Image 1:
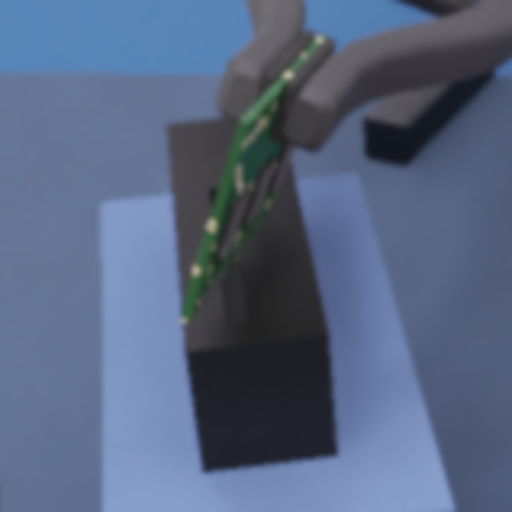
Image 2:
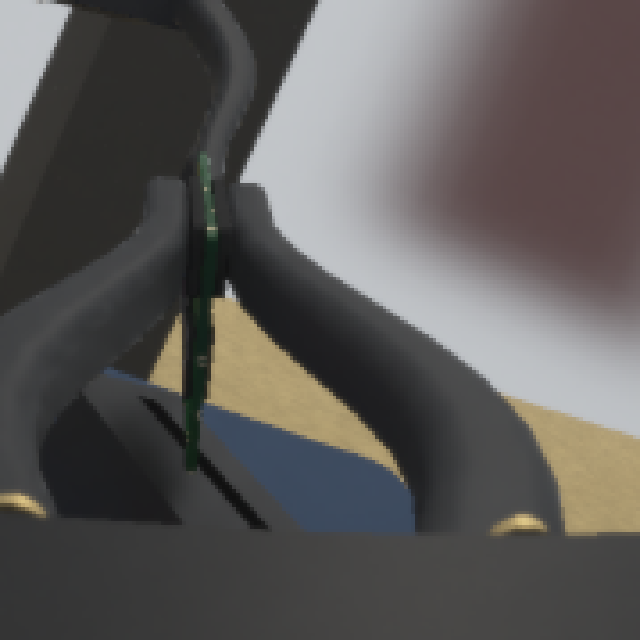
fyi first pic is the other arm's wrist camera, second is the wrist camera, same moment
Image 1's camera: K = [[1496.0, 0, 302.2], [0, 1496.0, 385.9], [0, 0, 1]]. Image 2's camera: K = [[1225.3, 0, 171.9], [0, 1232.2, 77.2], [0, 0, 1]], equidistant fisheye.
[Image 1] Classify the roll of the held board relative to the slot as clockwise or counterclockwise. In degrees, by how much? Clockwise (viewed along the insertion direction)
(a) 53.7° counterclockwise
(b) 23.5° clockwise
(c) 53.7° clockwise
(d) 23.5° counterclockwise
b
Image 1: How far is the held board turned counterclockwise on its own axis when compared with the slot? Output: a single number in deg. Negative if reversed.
-23.5
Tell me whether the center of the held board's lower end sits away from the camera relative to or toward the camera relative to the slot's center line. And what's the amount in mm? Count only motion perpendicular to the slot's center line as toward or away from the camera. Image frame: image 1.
toward, 12 mm
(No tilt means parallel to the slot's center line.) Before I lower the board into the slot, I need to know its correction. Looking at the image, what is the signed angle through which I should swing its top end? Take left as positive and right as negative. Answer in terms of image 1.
21.1°
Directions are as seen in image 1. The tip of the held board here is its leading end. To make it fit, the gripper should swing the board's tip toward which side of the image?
Right
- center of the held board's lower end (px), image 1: [227, 264]
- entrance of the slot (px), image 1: [227, 250]
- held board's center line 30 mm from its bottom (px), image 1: [276, 109]
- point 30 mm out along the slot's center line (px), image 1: [209, 98]
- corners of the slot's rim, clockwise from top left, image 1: [209, 188], [229, 186], [249, 321], [225, 324]
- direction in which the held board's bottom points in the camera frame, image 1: [-0.29, 0.78, 0.56]
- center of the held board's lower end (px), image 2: [188, 405]
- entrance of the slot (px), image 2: [204, 464]
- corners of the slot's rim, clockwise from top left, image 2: [137, 395], [156, 400], [286, 546], [263, 542]
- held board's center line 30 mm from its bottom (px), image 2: [203, 229]
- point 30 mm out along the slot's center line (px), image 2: [287, 291]
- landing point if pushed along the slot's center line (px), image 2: [176, 430]
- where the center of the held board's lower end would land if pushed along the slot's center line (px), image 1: [230, 286]
